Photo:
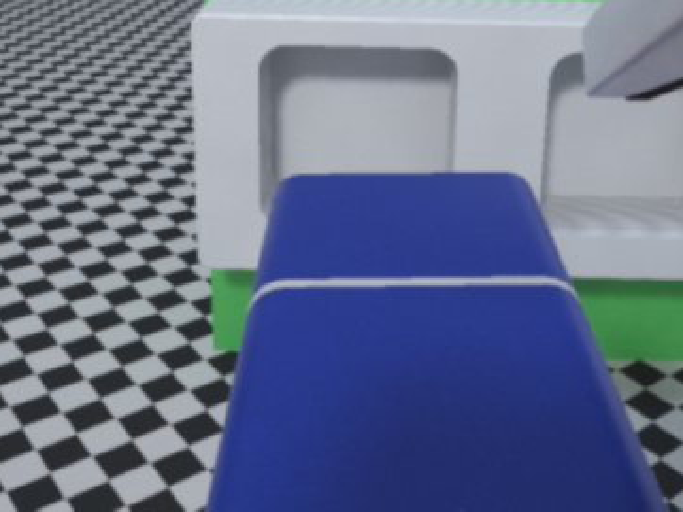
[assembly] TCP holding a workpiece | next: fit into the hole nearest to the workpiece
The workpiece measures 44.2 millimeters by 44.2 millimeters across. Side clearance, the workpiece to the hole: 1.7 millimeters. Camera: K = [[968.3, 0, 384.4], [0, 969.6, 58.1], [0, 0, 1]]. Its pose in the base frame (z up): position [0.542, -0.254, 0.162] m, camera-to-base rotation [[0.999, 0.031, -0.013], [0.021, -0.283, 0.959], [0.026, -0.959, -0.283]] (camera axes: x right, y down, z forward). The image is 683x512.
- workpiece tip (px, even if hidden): (402, 290)
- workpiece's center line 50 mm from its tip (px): (419, 492)
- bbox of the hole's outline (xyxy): [257, 44, 459, 232]
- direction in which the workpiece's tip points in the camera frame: [-0.02, -0.27, 0.96]
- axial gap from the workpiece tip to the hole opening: 70 mm
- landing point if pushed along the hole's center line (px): (397, 142)
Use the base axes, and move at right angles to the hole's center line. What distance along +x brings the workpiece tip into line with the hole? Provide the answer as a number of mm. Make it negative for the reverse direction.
-10
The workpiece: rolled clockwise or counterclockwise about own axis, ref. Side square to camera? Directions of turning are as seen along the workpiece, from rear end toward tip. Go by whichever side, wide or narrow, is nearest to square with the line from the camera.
clockwise
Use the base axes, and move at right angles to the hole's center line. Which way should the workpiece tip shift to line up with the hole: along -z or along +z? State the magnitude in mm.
0 mm
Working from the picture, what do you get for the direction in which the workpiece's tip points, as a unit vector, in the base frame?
[-0.04, 1.00, -0.01]
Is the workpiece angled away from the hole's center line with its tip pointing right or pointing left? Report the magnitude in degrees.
left, 1°
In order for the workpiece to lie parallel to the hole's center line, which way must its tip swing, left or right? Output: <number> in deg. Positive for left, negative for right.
-1
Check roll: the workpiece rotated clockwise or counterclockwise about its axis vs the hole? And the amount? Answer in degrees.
counterclockwise, 1°
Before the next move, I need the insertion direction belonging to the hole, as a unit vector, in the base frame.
[-0.02, 1.00, 0.00]
